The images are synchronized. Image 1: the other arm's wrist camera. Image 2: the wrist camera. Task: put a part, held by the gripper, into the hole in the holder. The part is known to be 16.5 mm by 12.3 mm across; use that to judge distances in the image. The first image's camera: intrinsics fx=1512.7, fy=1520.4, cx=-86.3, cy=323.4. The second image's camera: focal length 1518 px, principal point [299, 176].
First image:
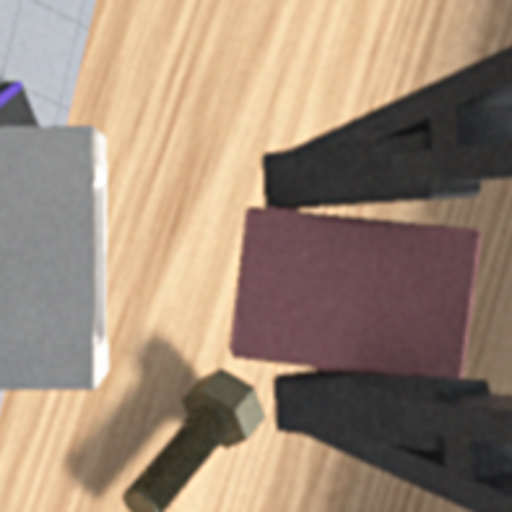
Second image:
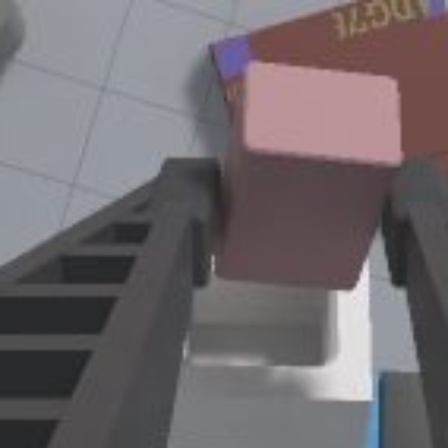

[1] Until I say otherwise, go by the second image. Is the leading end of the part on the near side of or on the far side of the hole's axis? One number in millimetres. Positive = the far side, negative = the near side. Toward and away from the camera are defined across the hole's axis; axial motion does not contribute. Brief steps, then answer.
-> The second image: leading end at [285, 243], hole at [257, 313]
The first image: leading end at [238, 280], hole at [100, 256]
Let g be the gap along the axis, d the offset away from the second image's camera, and s the offset to the right in the second image
s ≈ 2.9 mm
In the second image it looks 8.3 mm out along the axis: 0.54 g + 0.84 d - 0.01 s = 8.3
In the first image it looks 15.2 mm out along the axis: 1.0 g + 0.06 d = 15.2
Solving: g = 15.2 mm, d = 0.1 mm
=> +0.1

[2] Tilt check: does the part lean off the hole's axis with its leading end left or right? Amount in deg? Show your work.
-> Leading end at [285, 243]
20 mm back along its center line: [316, 135]
If it were straight, that would be at [293, 134]
The difference has a component of 22.4 px right
At about 9.43 px/mm, that's 22.4 / 9.43 = 2.4 mm
Its rear end leans asin(2.4 / 20) = 7° that way, so its leading end points left
=> Left, 7°

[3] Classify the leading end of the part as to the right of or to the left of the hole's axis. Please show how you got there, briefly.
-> Leading end at [285, 243], hole at [257, 313]
Gap along the axis ≈ 15.3 mm
Pushed straight in, it lands at [280, 314]
Its miss has a component of 23.0 px right
Scale that way ≈ 8.05 px/mm
Offset = 23.0 / 8.05 = 2.9 mm
=> Right
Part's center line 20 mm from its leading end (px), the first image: [424, 300]
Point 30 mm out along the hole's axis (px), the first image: [375, 253]
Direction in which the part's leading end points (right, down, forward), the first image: [-0.98, -0.11, 0.17]
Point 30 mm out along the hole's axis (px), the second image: [265, 164]
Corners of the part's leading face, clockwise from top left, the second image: [216, 193], [354, 207], [356, 293], [213, 280]
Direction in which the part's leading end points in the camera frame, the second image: [-0.17, 0.60, 0.78]
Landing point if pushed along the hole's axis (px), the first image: [100, 281]

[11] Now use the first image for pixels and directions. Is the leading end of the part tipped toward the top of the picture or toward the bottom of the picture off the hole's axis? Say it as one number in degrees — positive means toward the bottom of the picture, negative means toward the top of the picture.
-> -7

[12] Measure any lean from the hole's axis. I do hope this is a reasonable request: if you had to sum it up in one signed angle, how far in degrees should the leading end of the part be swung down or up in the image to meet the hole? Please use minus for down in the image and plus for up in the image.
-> -7°
